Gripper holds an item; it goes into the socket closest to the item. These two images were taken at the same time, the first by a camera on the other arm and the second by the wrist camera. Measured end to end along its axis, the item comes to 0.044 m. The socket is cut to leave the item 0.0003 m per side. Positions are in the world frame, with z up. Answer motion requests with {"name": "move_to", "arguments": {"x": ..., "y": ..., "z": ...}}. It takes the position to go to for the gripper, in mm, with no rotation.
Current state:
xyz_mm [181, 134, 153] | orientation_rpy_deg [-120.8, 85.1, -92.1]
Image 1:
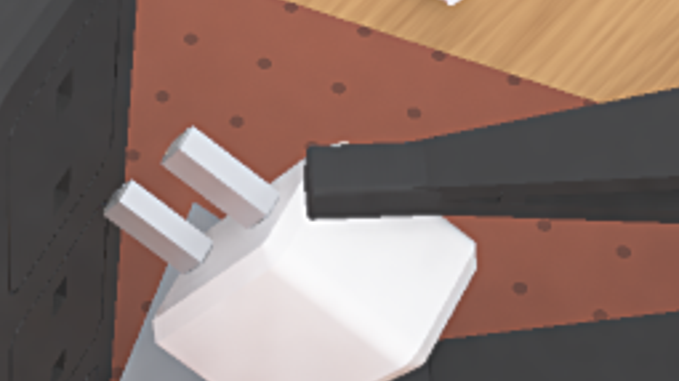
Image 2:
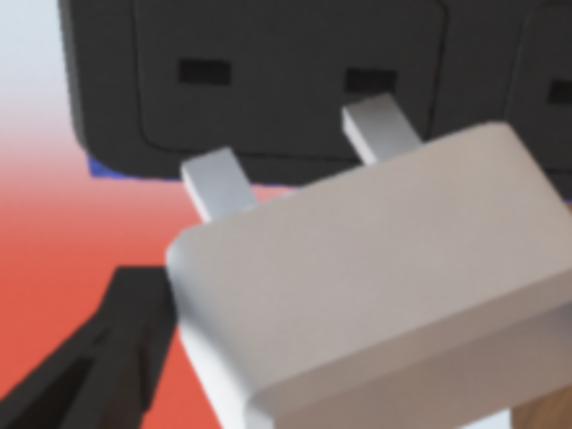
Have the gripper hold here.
{"name": "move_to", "arguments": {"x": 181, "y": 134, "z": 153}}
